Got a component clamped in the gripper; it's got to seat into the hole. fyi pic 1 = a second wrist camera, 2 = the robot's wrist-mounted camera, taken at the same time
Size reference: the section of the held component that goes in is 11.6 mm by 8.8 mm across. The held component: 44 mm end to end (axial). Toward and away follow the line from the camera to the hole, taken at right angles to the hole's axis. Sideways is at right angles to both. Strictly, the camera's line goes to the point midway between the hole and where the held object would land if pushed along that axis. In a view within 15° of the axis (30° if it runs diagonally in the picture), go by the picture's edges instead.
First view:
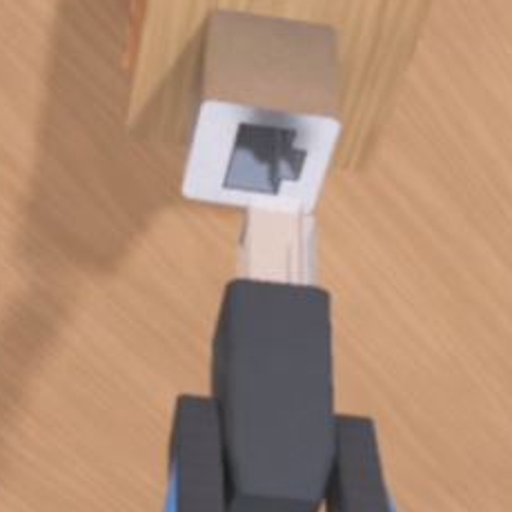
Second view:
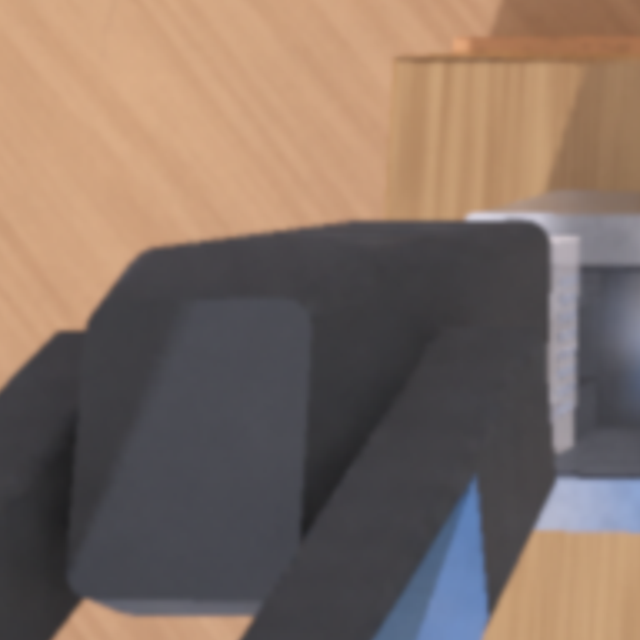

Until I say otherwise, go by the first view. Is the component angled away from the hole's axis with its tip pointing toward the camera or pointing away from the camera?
toward
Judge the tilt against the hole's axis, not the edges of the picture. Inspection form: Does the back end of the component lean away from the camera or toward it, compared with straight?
The back end leans 2.4° away from the camera.
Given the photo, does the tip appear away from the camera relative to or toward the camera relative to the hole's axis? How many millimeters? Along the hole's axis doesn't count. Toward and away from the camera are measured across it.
away, 3.2 mm
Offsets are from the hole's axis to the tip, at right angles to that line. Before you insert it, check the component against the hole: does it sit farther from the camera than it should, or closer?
Farther
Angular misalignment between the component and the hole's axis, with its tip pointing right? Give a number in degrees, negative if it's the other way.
-1.1
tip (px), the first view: (268,222)
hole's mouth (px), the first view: (258,159)
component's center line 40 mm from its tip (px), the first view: (270,494)
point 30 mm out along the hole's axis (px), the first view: (253,339)
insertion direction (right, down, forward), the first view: [0.08, -0.72, 0.69]
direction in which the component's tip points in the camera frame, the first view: [0.06, -0.75, 0.66]
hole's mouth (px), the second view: (592,371)
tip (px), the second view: (522,340)
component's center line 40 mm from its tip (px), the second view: (227,435)
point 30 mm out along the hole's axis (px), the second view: (434,464)
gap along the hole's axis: 8.3 mm
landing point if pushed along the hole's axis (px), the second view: (561,321)
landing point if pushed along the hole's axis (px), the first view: (269,176)
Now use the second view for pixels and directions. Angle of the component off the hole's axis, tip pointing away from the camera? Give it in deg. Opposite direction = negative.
-0.3
